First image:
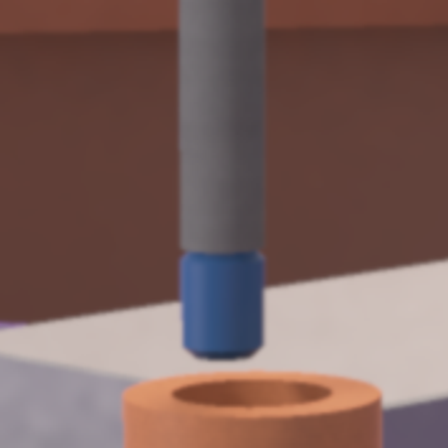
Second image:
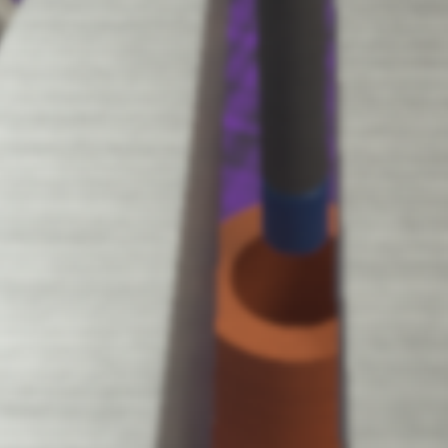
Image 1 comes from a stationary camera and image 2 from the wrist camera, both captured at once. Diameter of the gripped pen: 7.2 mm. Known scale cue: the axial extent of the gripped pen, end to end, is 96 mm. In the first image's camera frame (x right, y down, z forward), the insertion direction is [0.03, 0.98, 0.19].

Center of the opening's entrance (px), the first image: (251, 393)
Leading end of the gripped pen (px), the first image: (223, 356)
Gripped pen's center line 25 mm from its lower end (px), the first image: (221, 67)
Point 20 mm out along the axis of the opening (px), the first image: (250, 163)
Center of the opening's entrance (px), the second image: (296, 275)
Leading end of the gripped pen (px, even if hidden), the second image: (295, 236)
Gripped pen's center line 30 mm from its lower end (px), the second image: (292, 15)
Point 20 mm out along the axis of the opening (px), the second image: (293, 133)
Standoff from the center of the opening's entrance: 0.003 m
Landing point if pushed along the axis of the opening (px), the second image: (295, 258)
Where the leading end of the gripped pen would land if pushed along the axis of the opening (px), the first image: (223, 393)

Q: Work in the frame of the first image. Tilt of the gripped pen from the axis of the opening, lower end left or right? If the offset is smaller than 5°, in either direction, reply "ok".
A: ok

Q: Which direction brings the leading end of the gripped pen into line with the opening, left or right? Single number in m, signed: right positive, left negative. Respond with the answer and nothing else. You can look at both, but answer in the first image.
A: 0.002

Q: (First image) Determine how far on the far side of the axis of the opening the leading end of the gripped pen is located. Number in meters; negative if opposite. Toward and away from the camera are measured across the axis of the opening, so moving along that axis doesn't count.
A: 0.000
